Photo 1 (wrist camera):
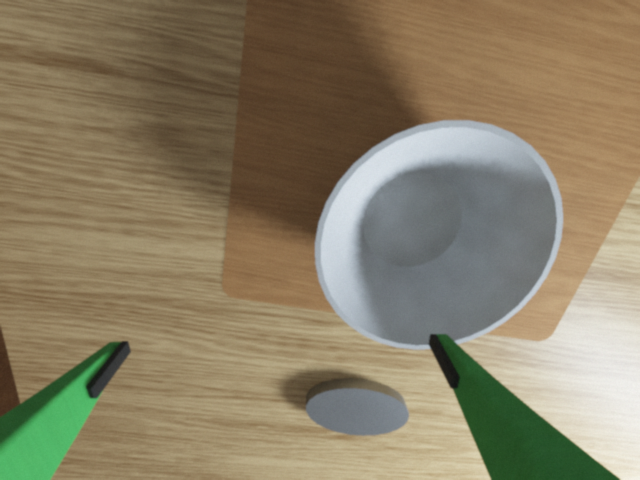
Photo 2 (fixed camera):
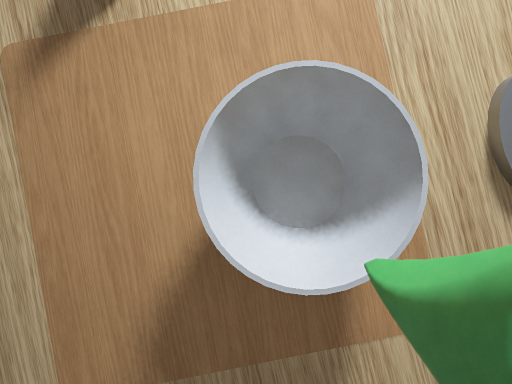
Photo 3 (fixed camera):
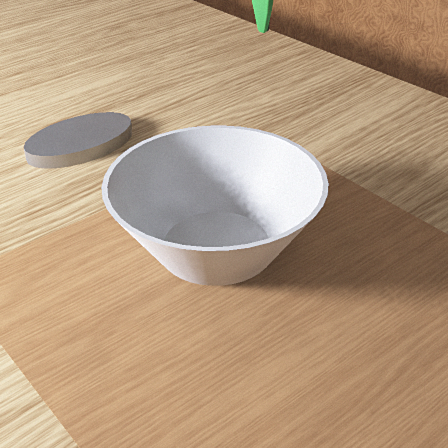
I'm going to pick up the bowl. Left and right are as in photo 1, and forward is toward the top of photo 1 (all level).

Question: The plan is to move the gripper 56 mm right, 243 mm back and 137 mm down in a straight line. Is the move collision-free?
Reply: Yes.
